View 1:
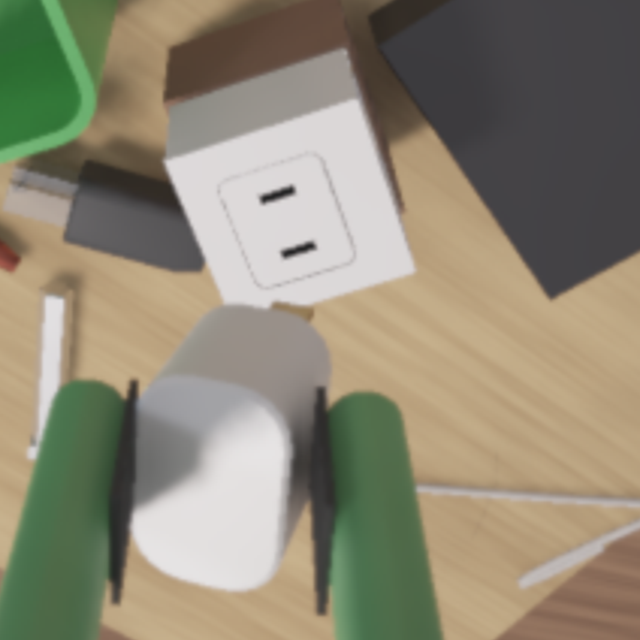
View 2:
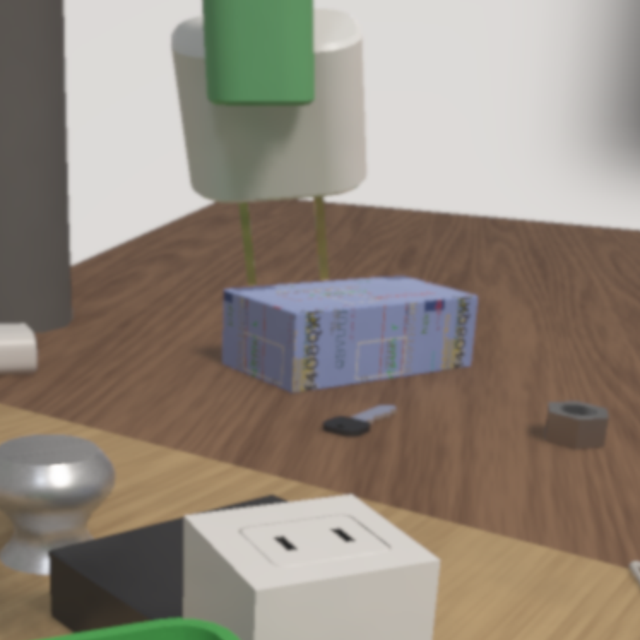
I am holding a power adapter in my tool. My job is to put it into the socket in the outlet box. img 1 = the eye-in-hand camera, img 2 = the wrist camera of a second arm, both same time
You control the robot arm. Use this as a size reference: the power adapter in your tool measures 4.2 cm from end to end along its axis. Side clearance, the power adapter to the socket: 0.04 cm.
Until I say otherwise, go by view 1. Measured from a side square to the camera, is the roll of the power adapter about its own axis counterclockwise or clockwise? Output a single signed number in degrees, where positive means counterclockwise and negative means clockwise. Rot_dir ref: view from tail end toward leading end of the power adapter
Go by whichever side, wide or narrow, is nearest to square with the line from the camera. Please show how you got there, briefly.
Across its leading end, its midline runs from [270, 341] to [311, 348]
Square to the camera, that would run from [272, 334] to [308, 355]
So it's rolled about 23° counterclockwise
Answer: +23
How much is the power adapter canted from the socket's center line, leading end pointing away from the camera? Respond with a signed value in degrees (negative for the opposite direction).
+10
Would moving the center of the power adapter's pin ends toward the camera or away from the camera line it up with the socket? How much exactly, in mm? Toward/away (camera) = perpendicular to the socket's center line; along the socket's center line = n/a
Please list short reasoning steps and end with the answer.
View 1: leading end at [290, 345], socket at [288, 222]
View 2: leading end at [287, 275], socket at [314, 539]
Let g be the gap along the axis, d the offset away from view 1's camera, and s the offset to the right in view 1
s ≈ -1.3 mm
In view 1 it looks 18.4 mm out along the axis: 0.49 g + 0.87 d = 18.4
In view 2 it looks 46.6 mm out along the axis: 0.92 g + 0.09 d + 0.38 s = 46.6
Solving: g = 52.0 mm, d = -8.1 mm
Answer: Away, 8.1 mm
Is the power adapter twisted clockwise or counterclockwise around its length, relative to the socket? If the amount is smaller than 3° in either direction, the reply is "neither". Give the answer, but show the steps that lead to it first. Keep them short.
Across its leading end, its midline runs from [270, 341] to [311, 348]
Matched to the socket, that would run from [271, 348] to [310, 341]
So it's rolled about 22° clockwise
Answer: Clockwise
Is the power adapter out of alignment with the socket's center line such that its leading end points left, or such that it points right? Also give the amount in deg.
Right, 16°
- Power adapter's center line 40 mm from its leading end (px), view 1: [210, 481]
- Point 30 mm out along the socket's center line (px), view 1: [296, 308]
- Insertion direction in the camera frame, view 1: [0.01, -0.48, 0.88]
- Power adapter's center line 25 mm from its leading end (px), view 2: [275, 136]
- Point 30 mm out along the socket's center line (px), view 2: [322, 393]
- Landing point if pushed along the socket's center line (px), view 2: [276, 543]
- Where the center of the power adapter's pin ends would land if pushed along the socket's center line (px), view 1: [277, 186]
